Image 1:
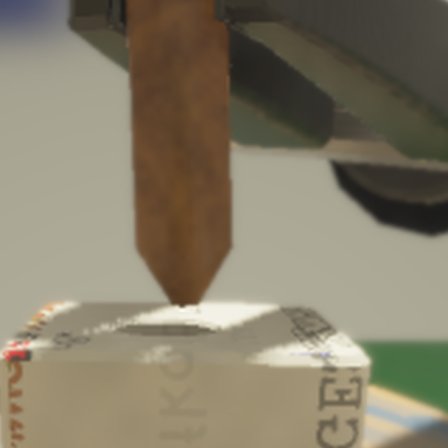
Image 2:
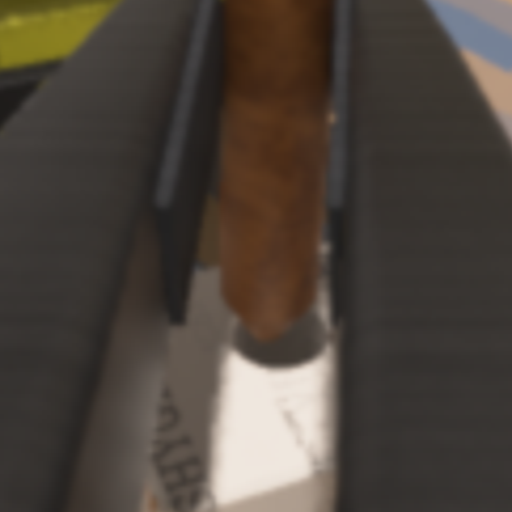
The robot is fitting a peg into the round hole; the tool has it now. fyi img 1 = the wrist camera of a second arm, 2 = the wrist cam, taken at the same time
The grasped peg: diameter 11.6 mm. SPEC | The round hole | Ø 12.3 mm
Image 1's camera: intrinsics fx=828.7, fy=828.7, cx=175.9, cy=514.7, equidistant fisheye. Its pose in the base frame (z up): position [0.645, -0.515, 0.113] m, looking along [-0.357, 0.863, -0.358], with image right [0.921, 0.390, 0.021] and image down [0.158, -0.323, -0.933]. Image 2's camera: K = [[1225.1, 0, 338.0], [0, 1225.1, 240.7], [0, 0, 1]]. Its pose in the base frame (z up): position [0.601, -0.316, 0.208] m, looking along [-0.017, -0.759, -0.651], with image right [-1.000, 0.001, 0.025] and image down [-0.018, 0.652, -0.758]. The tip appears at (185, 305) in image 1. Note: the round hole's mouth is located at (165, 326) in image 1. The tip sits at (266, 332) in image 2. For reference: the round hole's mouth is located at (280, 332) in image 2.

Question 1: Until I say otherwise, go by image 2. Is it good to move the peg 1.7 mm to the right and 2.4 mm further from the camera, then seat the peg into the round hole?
Not yet. Swing the peg's rear end 3.0 deg to the left, pivoting on its tip. Then make that move, and guide it straight in.
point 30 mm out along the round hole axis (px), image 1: (169, 73)
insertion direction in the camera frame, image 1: [-0.02, 0.92, 0.38]
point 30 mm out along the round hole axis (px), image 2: (277, 133)
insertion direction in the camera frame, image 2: [-0.02, 0.77, 0.63]
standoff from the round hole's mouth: 2.3 mm
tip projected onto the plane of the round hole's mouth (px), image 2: (267, 345)
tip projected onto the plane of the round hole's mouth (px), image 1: (185, 324)
